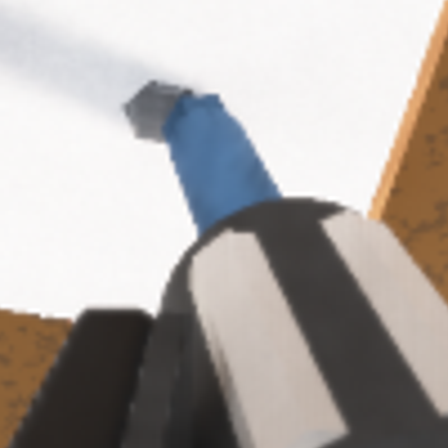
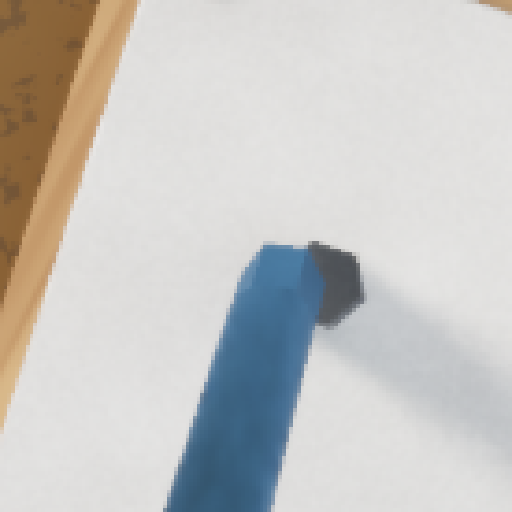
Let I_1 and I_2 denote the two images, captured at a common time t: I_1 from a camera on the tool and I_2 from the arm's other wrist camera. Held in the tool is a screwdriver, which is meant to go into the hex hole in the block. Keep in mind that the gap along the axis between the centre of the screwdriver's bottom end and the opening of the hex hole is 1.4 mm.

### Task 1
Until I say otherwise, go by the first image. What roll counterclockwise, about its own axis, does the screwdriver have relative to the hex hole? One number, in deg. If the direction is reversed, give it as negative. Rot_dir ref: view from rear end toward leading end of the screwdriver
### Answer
13

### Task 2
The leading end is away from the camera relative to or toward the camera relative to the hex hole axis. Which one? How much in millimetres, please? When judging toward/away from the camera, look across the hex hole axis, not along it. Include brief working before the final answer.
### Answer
Leading end at (199,126), hex hole at (163,113)
Gap along the axis ≈ 1.4 mm
Pushed straight in, it lands at (199,118)
Its miss has a component of 4.3 px away from the camera
Scale that way ≈ 7.85 px/mm
Offset = 4.3 / 7.85 = 0.5 mm
Final answer: Away, 0.5 mm

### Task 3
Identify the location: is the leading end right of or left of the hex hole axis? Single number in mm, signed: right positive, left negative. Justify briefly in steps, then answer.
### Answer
Leading end at (199,126), hex hole at (163,113)
Gap along the axis ≈ 1.4 mm
Pushed straight in, it lands at (199,118)
Its miss has a component of 35.5 px right
Scale that way ≈ 9.71 px/mm
Offset = 35.5 / 9.71 = 3.7 mm
Final answer: 3.7

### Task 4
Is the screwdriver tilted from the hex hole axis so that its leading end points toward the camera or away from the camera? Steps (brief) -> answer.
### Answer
If it were straight, the screwdriver would be seen about 35° from end-on
It's seen about 12° from end-on
Its rear end leans 35 - 12 = 23° toward the camera, so its leading end points away from the camera
Final answer: Away

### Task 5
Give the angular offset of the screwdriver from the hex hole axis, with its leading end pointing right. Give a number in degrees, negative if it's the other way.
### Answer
-5
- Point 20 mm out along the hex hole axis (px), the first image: (161,233)
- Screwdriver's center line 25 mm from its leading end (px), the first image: (224,180)
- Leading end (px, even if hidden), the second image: (284,275)
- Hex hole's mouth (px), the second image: (322,285)
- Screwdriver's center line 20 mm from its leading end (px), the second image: (255,377)
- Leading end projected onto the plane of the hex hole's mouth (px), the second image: (283,275)

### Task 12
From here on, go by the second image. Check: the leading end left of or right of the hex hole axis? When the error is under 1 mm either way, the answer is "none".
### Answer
Left

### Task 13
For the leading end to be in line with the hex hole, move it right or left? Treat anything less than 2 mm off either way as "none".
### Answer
Right

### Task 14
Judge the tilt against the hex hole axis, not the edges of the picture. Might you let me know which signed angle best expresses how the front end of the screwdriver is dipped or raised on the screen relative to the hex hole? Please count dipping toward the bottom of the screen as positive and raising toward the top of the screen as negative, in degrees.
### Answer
-23°
